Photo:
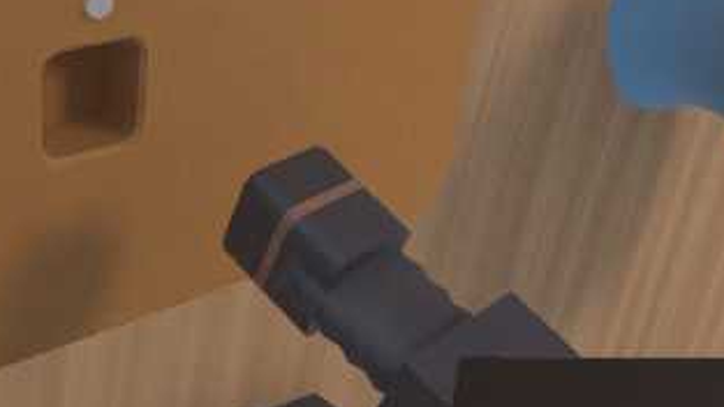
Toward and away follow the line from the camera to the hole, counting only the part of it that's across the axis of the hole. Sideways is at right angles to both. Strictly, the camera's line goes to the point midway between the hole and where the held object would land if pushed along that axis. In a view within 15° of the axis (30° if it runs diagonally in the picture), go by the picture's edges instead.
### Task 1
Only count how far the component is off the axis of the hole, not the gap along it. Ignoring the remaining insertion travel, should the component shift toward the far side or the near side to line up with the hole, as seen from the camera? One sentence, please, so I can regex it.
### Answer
It should shift toward the near side.

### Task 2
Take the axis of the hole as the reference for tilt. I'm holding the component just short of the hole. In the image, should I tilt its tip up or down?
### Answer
Down

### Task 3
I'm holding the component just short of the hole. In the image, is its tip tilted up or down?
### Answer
Up

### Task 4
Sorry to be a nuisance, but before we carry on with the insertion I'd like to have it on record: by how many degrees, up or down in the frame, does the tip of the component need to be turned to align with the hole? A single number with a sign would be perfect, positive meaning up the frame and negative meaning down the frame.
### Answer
-10°

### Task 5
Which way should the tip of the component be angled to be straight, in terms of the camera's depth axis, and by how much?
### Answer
Away from the camera, 19°

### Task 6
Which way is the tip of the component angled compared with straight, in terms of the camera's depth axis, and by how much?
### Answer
Toward the camera, 19°

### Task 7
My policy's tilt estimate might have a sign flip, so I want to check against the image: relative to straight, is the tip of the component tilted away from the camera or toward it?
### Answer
The tip is tilted toward the camera.
